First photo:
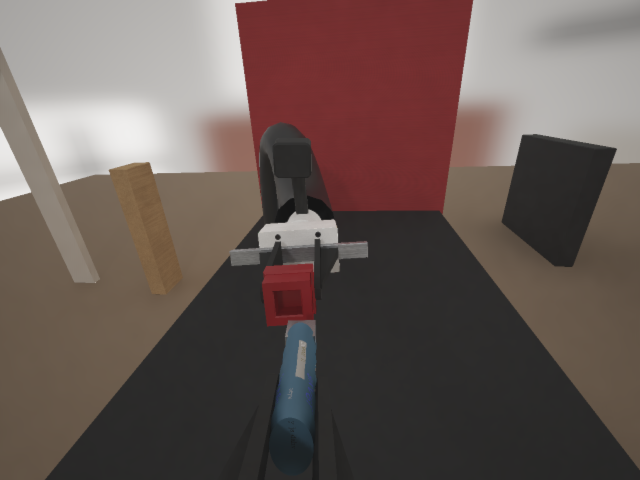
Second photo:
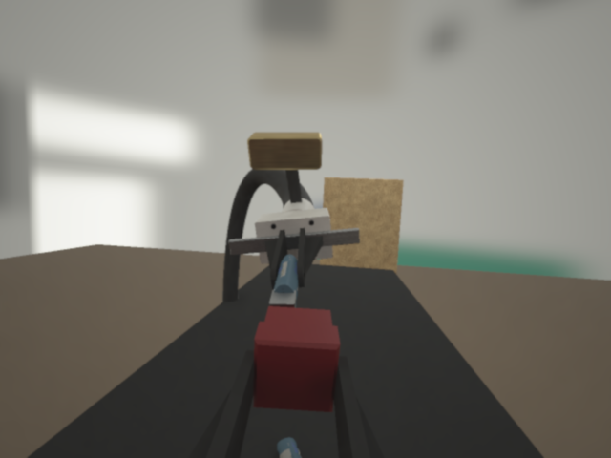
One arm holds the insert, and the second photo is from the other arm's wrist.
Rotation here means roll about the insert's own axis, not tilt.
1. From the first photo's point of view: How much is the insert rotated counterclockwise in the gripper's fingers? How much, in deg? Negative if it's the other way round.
7

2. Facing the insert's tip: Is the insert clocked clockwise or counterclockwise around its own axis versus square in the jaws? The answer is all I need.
clockwise
